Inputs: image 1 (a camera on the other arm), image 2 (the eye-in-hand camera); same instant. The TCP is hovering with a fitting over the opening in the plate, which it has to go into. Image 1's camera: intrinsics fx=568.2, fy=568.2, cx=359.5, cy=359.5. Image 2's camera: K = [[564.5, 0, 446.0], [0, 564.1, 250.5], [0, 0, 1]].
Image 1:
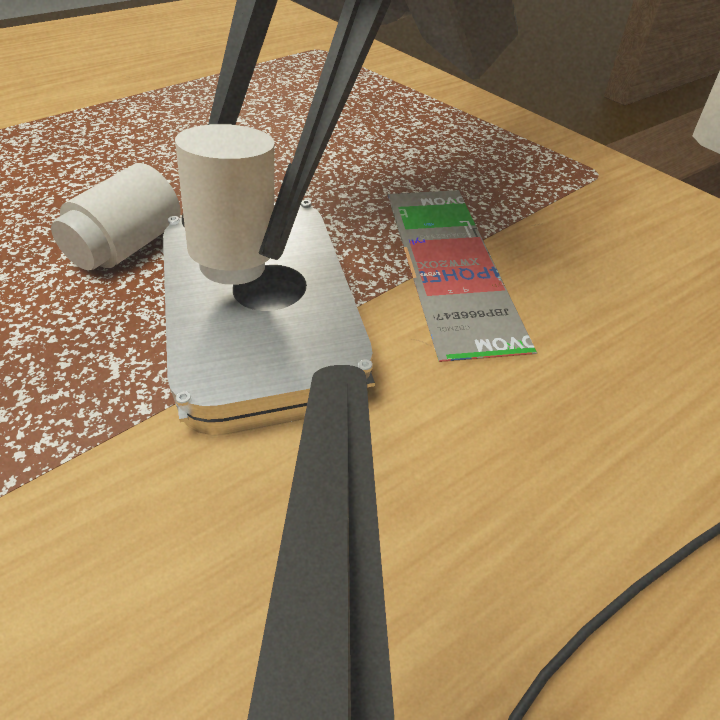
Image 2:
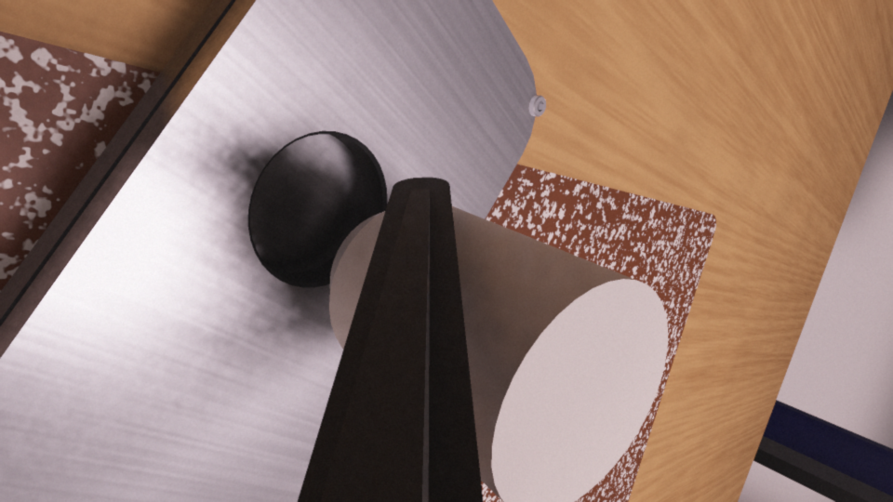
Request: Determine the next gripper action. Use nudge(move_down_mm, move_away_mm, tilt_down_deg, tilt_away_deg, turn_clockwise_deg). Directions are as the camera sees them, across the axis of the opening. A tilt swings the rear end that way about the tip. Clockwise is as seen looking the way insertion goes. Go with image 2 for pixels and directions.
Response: nudge(-5.7, -13.5, -4, 7, 0)
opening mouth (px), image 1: (269, 286)
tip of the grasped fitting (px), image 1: (232, 268)
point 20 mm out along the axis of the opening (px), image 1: (264, 248)
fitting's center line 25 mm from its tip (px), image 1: (229, 213)
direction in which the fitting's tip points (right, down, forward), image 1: [-0.09, 0.77, 0.64]
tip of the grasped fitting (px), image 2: (387, 271)
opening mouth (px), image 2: (324, 211)
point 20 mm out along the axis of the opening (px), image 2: (386, 238)
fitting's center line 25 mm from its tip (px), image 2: (461, 318)
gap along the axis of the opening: 10 mm
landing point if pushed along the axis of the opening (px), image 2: (359, 257)
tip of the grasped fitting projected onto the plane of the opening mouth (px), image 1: (236, 286)
